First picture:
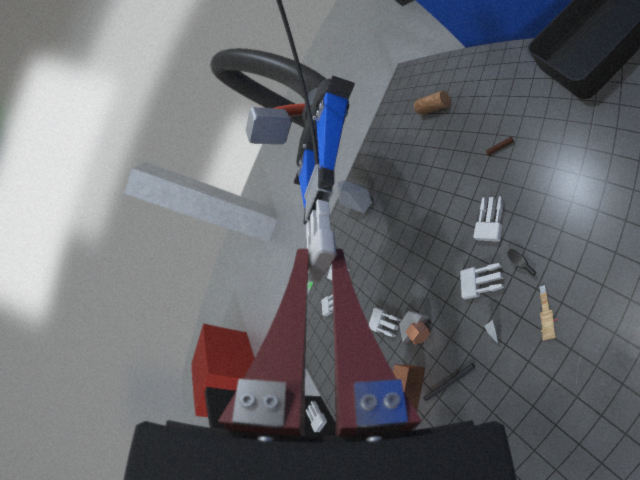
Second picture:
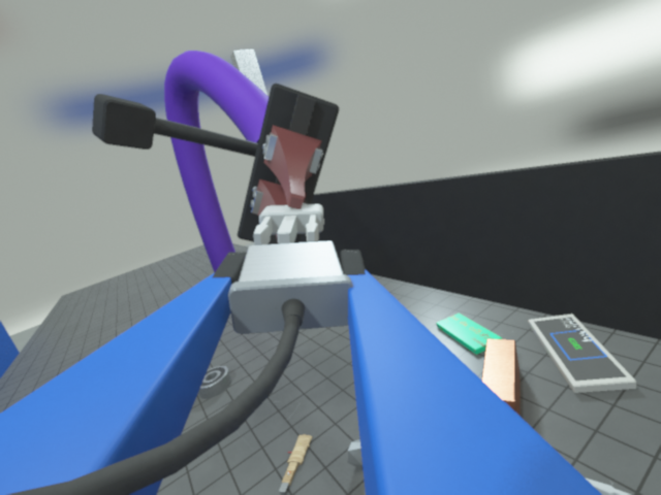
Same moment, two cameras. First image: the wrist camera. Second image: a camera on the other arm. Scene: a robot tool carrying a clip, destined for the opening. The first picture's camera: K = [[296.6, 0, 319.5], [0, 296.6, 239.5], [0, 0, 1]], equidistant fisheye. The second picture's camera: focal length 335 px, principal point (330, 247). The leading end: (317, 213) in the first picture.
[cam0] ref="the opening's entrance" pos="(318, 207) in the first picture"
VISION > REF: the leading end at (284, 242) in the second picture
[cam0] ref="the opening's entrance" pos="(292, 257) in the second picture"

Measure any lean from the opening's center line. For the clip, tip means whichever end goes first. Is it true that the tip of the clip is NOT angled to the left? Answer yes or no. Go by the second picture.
no
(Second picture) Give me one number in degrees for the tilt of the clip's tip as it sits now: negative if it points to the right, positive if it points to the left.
+6°
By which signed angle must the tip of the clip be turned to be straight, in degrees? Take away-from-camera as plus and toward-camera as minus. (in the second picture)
+3°
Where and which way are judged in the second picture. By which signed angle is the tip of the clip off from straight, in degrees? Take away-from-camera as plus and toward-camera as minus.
-3°
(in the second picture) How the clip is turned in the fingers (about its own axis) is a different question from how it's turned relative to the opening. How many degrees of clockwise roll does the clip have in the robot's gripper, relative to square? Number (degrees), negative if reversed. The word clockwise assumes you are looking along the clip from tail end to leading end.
19
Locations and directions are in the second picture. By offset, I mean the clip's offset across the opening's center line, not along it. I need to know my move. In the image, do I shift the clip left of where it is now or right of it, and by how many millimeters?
Right of it, 2.8 mm
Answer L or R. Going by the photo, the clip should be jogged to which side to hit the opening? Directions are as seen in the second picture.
R
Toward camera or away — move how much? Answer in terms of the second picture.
1.5 mm away from the camera.
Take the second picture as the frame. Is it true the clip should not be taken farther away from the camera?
No
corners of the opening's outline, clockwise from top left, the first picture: (318, 189), (330, 193), (318, 222), (306, 219)
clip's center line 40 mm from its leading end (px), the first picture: (319, 260)
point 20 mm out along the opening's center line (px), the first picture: (318, 224)
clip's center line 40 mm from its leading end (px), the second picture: (293, 217)
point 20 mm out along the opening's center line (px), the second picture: (291, 238)
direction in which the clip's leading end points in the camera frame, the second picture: [0.02, 0.32, -0.95]
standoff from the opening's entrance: 11.7 mm
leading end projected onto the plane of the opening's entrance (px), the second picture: (284, 253)
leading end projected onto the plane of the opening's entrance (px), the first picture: (317, 203)
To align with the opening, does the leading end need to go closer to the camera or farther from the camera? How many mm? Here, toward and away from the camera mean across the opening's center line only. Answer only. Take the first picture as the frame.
farther, 3.1 mm
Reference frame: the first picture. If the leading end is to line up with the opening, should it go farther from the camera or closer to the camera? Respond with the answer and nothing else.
farther
